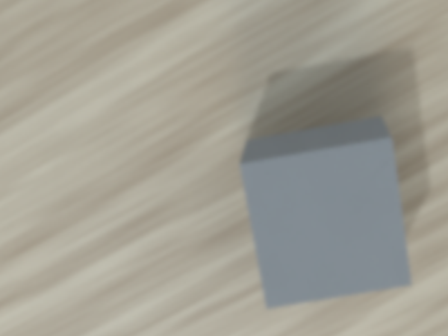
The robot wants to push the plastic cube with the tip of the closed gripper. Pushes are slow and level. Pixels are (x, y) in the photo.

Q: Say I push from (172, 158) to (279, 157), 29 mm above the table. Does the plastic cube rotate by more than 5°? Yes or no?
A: Yes
